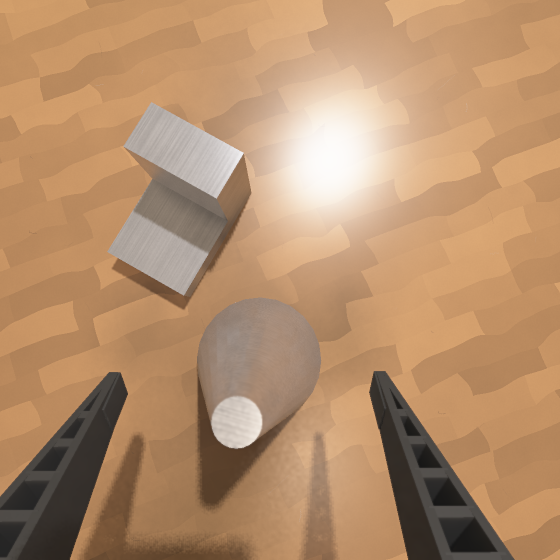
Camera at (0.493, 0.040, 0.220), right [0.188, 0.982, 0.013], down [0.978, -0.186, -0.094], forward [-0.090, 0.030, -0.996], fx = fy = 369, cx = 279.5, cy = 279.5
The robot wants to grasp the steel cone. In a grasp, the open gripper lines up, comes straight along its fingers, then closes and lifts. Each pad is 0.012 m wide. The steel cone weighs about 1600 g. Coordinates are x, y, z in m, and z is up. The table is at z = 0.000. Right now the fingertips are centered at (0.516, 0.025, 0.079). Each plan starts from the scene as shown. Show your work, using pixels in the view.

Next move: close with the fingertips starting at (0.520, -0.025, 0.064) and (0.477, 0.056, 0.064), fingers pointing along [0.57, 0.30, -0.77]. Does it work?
Open fingertips: (131, 407) and (305, 268)
Their height above the table: 0.064 m
Way in: clear.
The fingers overlap it by 0.003 m from their tips.
They meet a corner or a slope.
That's too steep for friction to hold.
Answer: No

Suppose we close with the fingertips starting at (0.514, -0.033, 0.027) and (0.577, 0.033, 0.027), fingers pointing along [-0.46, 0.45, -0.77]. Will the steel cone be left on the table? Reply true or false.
Open fingertips: (141, 380) and (292, 482)
Their height above the table: 0.027 m
Way in: clear.
Between the pads: nothing. They close 0.006 m short of it.
Answer: true

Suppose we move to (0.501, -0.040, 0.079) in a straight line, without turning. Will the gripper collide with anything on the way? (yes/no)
Path of the gripper's tip: (248, 382) to (67, 374)
Height above the table: 0.079 m to 0.079 m
After 0.028 m, a finger hits the steel cone at (296, 389).
Answer: yes

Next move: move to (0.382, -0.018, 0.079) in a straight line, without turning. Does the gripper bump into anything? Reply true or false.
Path of the gripper's tip: (248, 382) to (83, 68)
Height above the table: 0.079 m to 0.079 m
Nothing is in the way.
Answer: false
